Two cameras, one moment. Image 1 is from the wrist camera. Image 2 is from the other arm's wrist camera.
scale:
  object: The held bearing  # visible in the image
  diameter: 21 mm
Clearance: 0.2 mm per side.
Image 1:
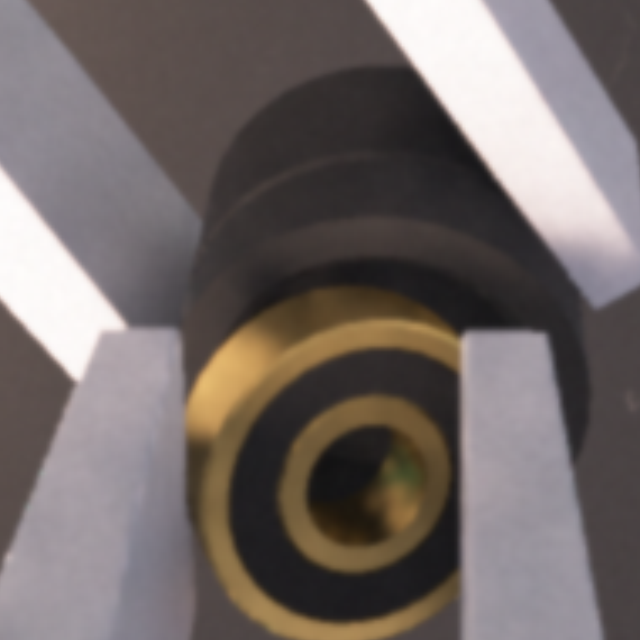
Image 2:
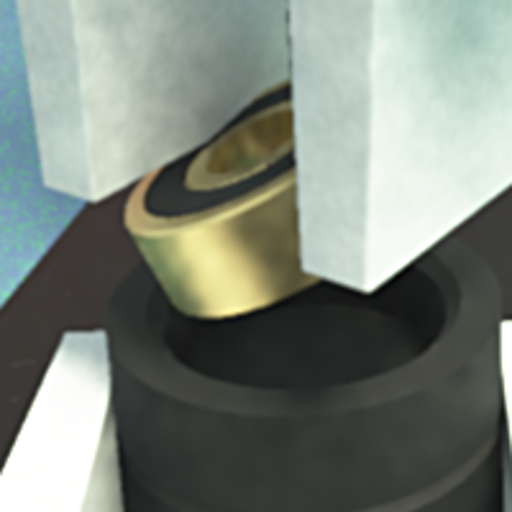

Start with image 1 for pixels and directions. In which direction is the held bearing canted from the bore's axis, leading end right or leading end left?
left
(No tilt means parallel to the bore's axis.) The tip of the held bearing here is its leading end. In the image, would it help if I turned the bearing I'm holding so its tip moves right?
Yes
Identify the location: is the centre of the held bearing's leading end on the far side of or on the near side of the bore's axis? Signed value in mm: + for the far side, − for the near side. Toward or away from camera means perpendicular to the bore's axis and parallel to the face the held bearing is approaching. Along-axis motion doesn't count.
-2.9
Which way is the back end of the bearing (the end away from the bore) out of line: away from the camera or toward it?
Toward it
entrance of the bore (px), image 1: [378, 401]
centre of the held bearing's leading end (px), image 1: [334, 442]
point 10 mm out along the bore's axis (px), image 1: [372, 496]
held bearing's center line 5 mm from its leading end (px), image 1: [357, 474]
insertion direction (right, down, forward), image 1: [0.02, -0.35, 0.94]
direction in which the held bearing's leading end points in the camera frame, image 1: [-0.33, -0.11, 0.94]
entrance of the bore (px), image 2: [304, 298]
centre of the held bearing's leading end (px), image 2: [300, 219]
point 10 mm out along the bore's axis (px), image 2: [297, 177]
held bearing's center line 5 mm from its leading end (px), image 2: [267, 161]
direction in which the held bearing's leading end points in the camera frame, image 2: [0.46, 0.86, 0.23]
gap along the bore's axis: 8.6 mm
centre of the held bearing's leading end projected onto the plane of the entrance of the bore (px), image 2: [306, 327]
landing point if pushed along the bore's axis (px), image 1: [341, 363]
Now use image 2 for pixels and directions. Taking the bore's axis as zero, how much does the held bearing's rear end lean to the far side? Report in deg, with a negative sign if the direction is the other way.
3
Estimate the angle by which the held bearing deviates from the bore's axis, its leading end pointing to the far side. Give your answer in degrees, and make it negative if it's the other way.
-3
